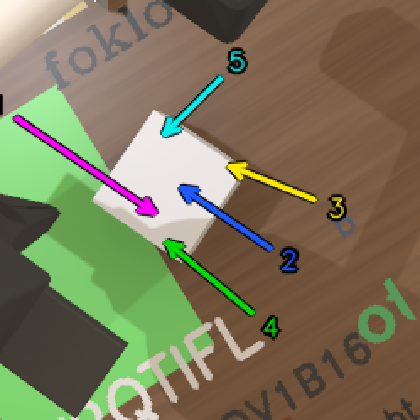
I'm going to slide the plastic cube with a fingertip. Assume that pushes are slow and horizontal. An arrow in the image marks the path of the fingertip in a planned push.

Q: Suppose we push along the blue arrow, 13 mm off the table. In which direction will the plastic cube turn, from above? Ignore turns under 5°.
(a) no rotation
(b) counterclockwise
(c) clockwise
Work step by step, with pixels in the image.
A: The push goes from (270, 248) to (182, 188).
In the image, it goes mostly left.
The center of mass is at (174, 184).
The push's line passes through the center of mass.
Pushing left, through the center of mass, slides it with almost no turn.
Answer: a
